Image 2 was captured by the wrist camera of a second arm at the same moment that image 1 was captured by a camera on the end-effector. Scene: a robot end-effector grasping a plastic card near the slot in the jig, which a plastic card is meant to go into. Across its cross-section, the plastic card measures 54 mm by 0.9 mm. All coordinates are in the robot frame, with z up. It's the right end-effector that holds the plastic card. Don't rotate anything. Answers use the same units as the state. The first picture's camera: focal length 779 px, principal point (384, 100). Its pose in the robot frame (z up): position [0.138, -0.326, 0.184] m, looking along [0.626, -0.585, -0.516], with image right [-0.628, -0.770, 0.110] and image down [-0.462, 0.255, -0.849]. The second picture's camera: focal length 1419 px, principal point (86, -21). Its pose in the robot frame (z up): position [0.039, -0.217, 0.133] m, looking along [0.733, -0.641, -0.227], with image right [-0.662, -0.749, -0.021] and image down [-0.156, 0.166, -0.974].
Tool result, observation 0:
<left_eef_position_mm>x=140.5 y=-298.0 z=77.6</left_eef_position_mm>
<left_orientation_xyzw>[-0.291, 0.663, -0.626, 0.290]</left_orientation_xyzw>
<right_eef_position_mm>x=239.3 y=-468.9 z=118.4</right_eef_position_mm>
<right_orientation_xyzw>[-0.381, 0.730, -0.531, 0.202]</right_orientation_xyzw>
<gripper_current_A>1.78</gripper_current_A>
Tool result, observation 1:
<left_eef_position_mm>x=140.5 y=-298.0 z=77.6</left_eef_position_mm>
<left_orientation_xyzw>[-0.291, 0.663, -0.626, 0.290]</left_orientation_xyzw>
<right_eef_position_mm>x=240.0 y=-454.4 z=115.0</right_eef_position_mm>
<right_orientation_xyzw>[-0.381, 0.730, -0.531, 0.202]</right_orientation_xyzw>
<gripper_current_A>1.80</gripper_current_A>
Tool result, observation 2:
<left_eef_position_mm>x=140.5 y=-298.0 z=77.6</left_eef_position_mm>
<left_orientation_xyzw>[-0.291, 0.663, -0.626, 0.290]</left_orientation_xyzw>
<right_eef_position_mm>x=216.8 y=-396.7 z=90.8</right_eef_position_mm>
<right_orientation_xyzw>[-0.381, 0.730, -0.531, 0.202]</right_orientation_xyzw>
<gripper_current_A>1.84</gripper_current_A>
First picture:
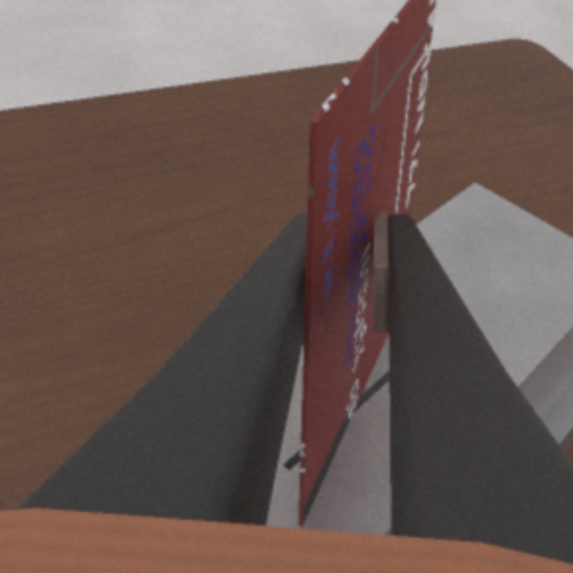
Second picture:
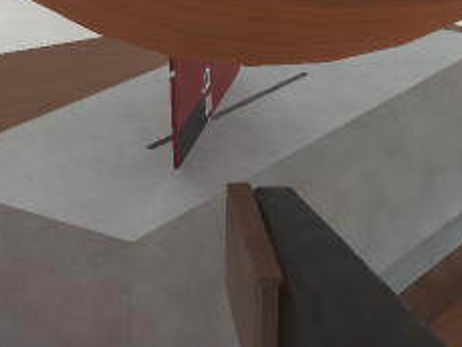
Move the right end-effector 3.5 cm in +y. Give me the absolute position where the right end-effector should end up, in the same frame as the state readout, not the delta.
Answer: x=216.8 y=-361.7 z=90.8
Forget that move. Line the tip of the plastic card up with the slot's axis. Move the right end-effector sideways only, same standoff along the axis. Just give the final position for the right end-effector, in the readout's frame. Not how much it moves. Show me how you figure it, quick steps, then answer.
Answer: Now at x=216.8 y=-396.7 z=90.8
Move by x=1.6 y=-8.2 z=0.0
x: 216.8 + 1.6 = 218.4
y: -396.7 - 8.2 = -404.9
z: 90.8 + 0.0 = 90.8
=> x=218.4 y=-404.9 z=90.8
